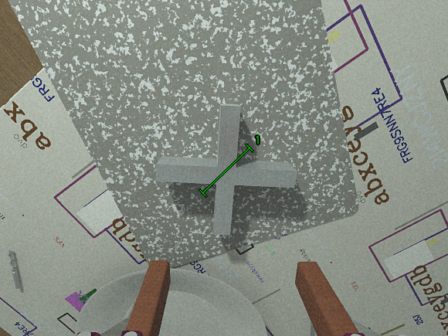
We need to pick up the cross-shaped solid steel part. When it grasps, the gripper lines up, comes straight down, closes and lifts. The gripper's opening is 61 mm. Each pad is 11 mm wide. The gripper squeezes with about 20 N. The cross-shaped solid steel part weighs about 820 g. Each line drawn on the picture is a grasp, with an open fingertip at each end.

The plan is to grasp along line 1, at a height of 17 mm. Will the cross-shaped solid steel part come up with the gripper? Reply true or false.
true
